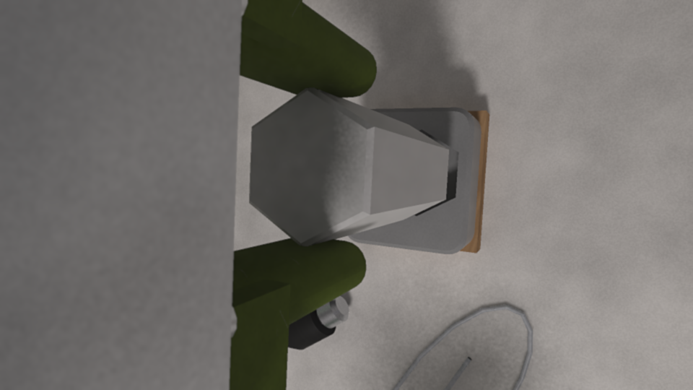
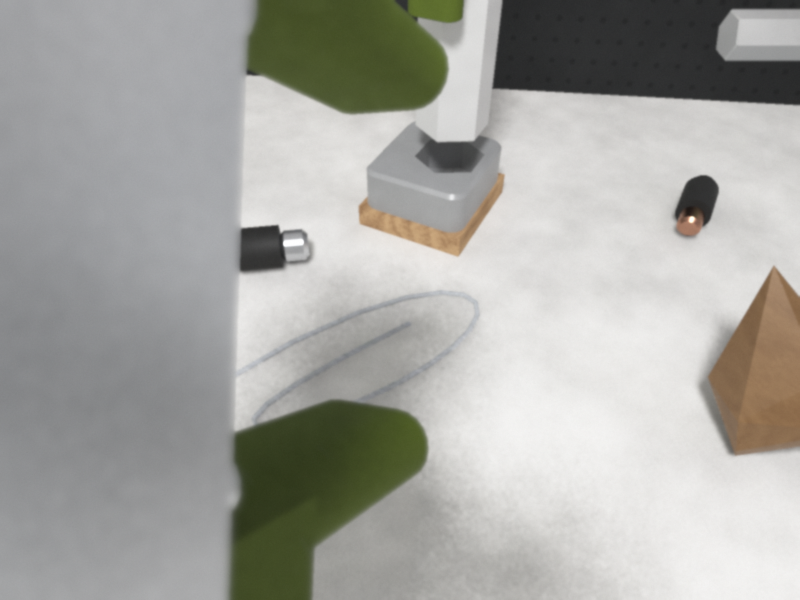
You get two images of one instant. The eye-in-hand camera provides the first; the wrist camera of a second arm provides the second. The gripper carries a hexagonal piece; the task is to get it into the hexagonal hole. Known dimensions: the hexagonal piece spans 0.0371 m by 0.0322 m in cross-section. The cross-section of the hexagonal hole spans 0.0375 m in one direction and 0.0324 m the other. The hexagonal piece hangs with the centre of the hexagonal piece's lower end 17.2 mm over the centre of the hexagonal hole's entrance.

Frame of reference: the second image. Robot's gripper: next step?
It's lined up and straight, so slide it straight in.
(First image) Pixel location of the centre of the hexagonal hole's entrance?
(419, 173)
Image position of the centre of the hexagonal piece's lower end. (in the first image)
(407, 172)
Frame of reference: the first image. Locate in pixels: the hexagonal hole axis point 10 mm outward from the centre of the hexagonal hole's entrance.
(412, 172)
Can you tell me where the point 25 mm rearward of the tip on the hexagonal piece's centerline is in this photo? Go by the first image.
(385, 171)
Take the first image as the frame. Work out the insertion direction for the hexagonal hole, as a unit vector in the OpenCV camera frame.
[0.43, -0.03, 0.90]
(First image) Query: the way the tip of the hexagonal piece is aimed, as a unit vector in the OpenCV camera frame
[0.43, -0.03, 0.90]
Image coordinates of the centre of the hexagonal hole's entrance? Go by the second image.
(449, 155)
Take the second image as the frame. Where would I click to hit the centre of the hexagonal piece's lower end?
(451, 126)
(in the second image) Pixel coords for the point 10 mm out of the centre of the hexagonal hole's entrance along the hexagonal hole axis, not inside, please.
(450, 138)
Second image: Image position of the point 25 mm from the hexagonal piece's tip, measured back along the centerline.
(454, 79)
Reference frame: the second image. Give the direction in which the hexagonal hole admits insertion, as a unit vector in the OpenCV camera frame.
[0.00, 0.70, 0.71]
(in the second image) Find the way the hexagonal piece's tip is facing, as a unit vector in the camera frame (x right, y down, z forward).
[0.00, 0.70, 0.71]
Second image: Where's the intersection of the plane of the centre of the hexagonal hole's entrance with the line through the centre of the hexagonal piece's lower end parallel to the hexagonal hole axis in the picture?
(449, 155)
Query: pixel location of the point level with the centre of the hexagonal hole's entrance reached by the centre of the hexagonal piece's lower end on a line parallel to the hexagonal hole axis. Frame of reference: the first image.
(419, 173)
